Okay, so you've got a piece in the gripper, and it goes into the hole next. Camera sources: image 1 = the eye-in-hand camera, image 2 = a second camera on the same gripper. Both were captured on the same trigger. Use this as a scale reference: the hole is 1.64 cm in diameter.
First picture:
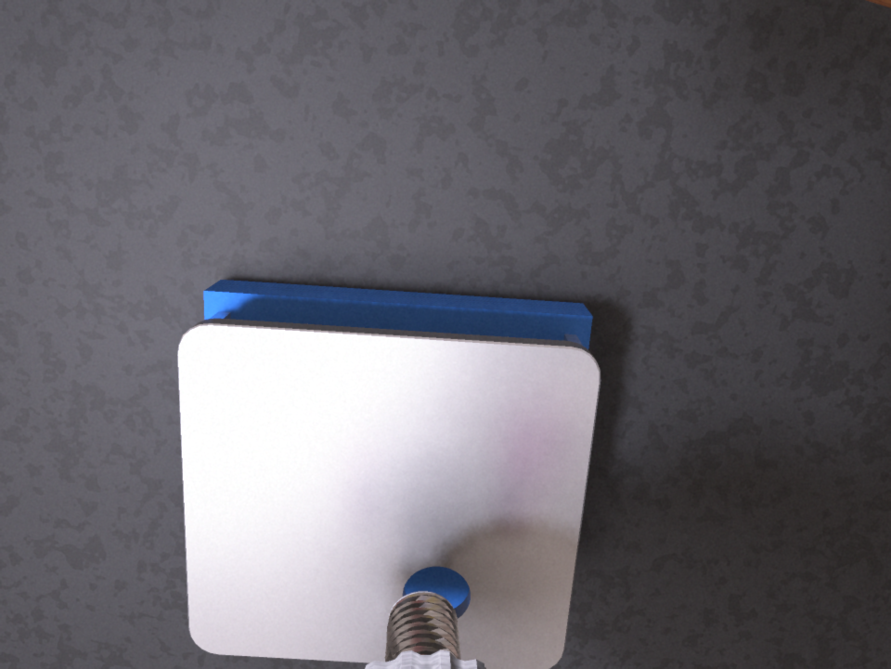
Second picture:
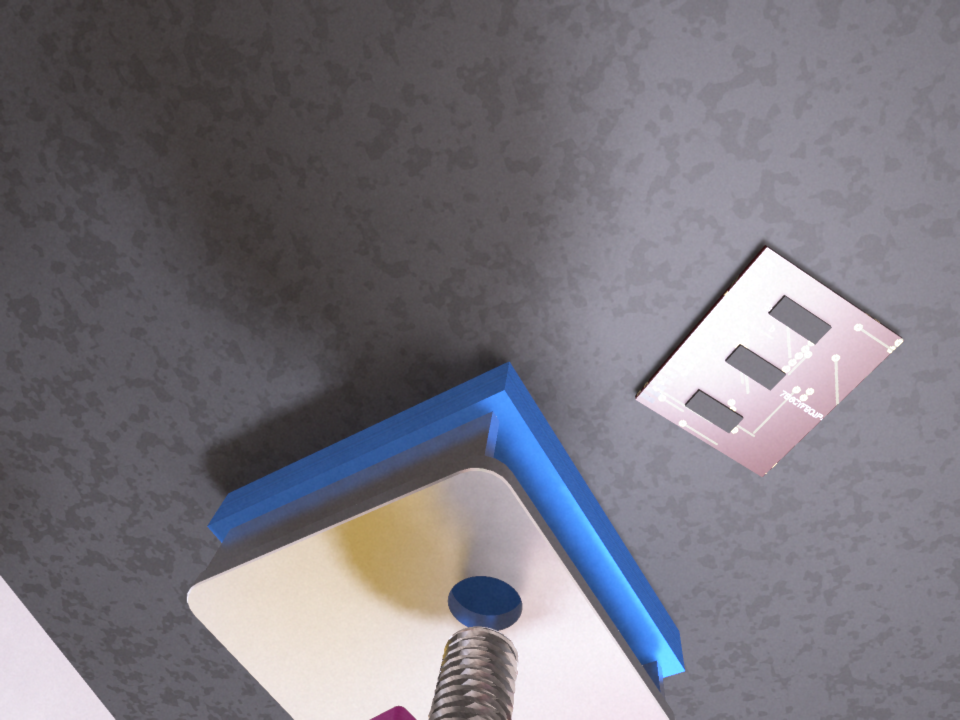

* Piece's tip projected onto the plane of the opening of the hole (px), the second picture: [487, 615]
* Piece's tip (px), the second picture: [482, 653]
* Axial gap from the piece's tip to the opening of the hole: 10.4 mm
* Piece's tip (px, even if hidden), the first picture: [422, 619]
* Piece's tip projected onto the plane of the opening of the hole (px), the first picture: [424, 591]
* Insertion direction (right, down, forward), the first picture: [0.00, -0.28, 0.96]
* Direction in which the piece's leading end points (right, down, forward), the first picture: [-0.05, -0.28, 0.96]
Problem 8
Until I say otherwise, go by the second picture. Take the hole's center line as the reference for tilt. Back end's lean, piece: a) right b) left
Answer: b
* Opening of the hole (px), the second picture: [484, 604]
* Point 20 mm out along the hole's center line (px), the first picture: [434, 654]
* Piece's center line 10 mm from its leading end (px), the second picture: [475, 691]
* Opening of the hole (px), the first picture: [436, 596]
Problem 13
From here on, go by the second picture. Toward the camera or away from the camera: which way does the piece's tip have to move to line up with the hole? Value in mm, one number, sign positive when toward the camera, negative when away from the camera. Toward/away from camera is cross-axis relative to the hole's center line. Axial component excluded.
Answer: 3.2
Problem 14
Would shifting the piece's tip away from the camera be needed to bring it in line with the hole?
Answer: No
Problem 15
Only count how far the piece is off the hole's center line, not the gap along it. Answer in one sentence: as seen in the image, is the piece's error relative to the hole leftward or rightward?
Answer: Its error is rightward.
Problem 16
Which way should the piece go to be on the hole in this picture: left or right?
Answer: left
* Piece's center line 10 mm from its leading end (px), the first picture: [422, 650]
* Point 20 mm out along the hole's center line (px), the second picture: [473, 680]
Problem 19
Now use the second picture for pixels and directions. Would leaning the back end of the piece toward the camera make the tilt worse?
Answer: Yes
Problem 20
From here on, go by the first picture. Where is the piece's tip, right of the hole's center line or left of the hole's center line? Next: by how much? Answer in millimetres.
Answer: 3.1 mm left
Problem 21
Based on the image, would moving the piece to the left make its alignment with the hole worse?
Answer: Yes
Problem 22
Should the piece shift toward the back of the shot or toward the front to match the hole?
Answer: Toward the back
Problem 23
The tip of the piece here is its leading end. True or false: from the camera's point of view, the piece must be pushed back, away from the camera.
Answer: True
